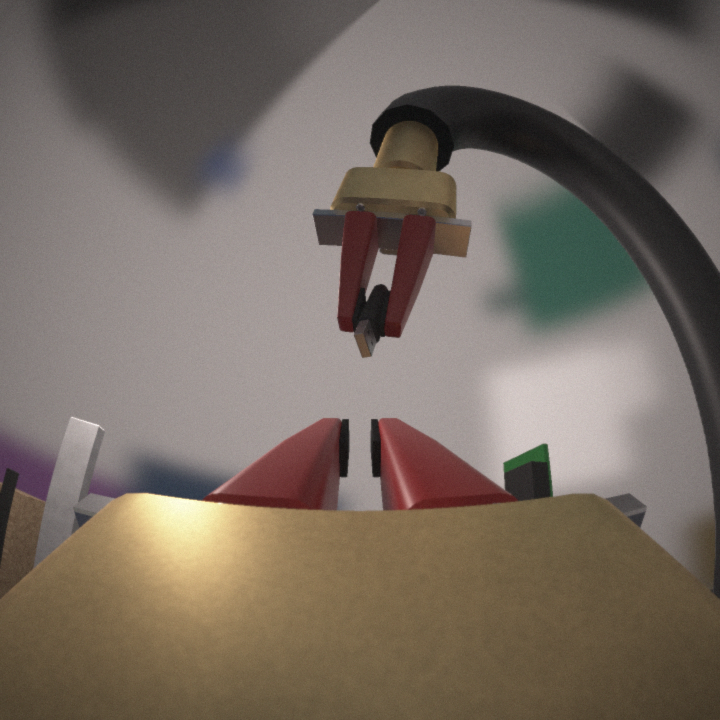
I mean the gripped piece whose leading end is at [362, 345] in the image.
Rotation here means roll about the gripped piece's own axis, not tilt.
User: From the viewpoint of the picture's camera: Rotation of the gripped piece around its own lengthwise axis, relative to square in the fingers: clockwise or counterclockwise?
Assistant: Counterclockwise
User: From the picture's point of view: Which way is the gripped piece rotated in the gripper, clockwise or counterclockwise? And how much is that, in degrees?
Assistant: 18° counterclockwise
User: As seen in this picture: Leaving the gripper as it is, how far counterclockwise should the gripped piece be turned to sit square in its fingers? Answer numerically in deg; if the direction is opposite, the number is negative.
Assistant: -18
